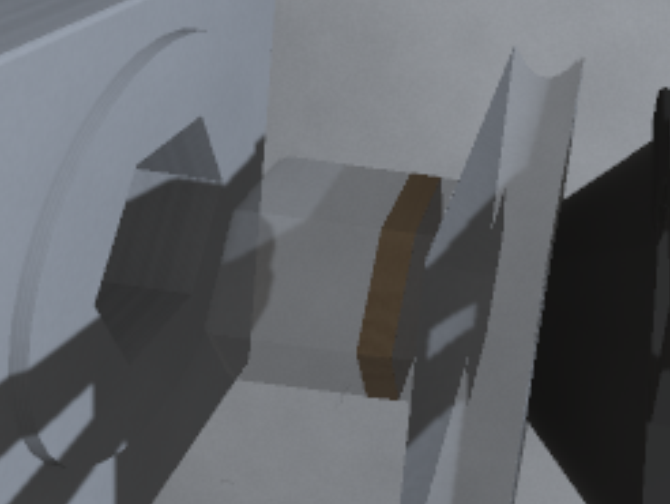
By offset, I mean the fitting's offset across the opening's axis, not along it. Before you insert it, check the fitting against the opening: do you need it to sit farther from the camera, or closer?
Farther
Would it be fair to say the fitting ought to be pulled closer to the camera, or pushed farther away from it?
pushed
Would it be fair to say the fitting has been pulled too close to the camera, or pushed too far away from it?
pulled
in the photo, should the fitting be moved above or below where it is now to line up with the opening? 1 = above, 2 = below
1
